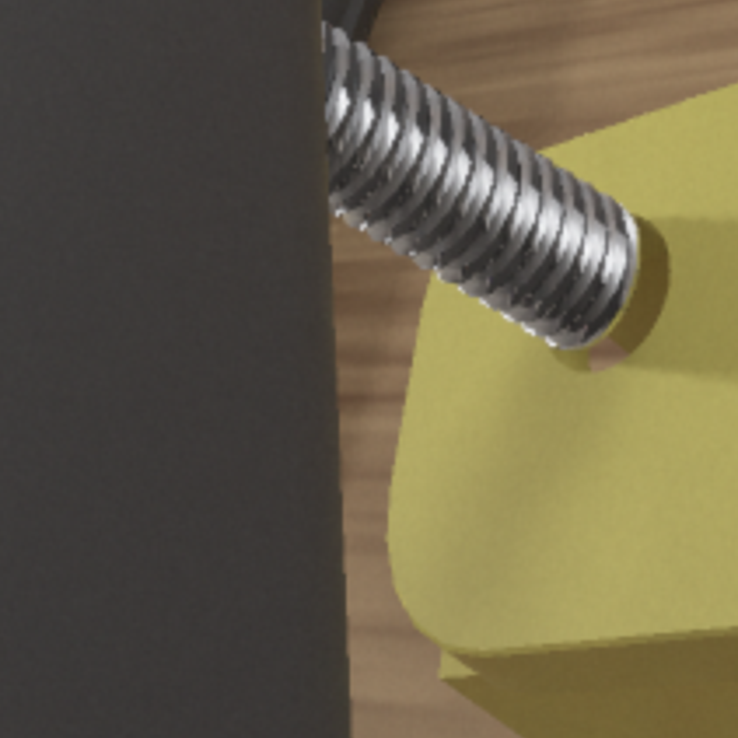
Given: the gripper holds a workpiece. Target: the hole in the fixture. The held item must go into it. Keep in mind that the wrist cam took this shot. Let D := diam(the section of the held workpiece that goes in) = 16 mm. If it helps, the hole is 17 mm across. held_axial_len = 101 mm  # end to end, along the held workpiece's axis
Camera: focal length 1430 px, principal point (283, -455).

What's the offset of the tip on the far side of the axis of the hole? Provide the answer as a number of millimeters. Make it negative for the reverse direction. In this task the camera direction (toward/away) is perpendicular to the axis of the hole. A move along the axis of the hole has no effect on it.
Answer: -0.1

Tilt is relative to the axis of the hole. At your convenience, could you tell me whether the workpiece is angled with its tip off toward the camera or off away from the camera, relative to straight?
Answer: Toward

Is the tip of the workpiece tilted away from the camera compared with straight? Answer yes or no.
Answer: no

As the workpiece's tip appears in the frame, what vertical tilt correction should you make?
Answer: Tip tilted down

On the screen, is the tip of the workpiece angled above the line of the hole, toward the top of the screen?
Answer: Yes
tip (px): (591, 275)
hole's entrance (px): (604, 290)
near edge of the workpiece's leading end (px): (627, 306)
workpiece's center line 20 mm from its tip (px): (444, 186)
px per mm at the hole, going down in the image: 9.9
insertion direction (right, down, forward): [0.70, 0.67, 0.24]
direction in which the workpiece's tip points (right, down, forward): [0.80, 0.56, 0.21]
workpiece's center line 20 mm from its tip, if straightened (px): (463, 168)
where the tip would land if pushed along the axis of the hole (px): (606, 288)
